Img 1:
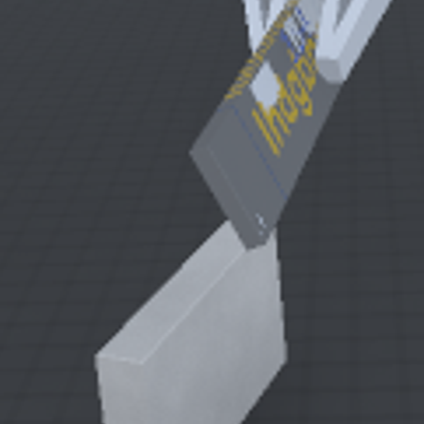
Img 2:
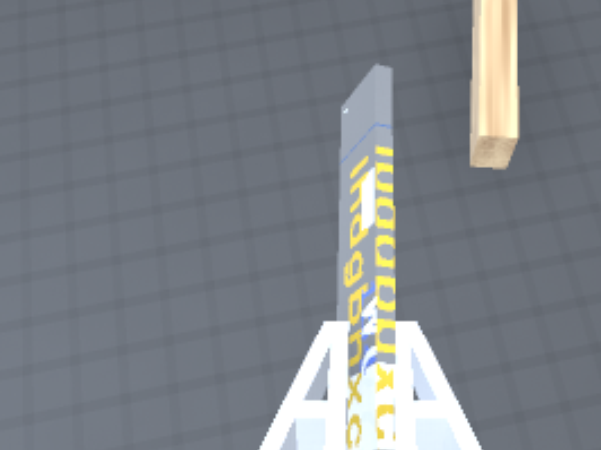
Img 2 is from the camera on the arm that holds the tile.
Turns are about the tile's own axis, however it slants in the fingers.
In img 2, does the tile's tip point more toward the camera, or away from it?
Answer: away
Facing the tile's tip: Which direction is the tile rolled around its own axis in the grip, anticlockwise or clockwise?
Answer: anticlockwise
